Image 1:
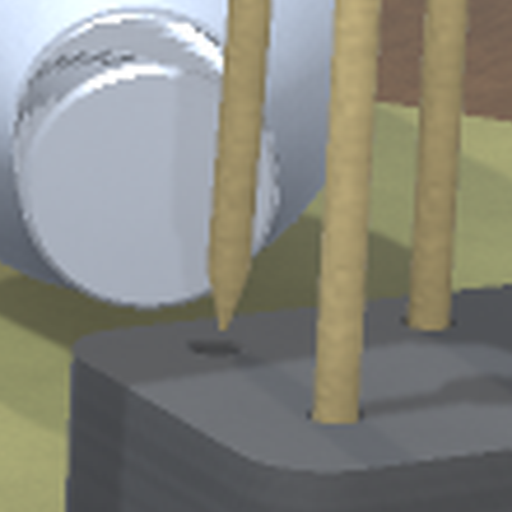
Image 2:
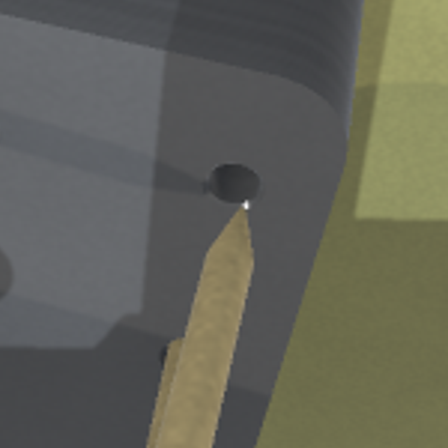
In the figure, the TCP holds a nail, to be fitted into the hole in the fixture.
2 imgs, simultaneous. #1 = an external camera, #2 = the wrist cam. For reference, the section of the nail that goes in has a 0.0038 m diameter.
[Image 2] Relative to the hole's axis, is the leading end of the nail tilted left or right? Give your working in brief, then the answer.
Leading end at (242, 210)
20 mm back along its center line: (193, 406)
If it were straight, that would be at (205, 406)
The difference has a component of 11.7 px left
At about 14.24 px/mm, that's 11.7 / 14.24 = 0.8 mm
Its back end leans asin(0.8 / 20) = 2° that way, so its leading end points right
Answer: right
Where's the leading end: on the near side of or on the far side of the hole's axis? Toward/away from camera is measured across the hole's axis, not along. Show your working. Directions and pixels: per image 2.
Image 2: leading end at (242, 210), hole at (233, 186)
Image 1: leading end at (223, 330), hole at (214, 347)
Let g be the gap along the axis, d the offset away from image 2's camera, and s the offset to the right in image 2
s ≈ 1.0 mm
In image 2 it looks 1.7 mm out along the axis: 0.69 g + 0.73 d = 1.7
In image 1 it looks 1.5 mm out along the axis: 0.96 g + 0.15 d + 0.24 s = 1.5
Solving: g = 1.1 mm, d = 1.3 mm
Answer: far side
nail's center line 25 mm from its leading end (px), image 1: (246, 54)
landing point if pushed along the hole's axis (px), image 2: (243, 201)
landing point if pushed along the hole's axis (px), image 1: (222, 342)
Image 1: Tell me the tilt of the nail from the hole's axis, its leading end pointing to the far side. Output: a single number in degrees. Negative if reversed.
2
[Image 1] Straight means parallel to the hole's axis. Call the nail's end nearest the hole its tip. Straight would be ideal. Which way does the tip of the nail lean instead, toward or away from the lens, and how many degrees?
Away from the lens, 2°
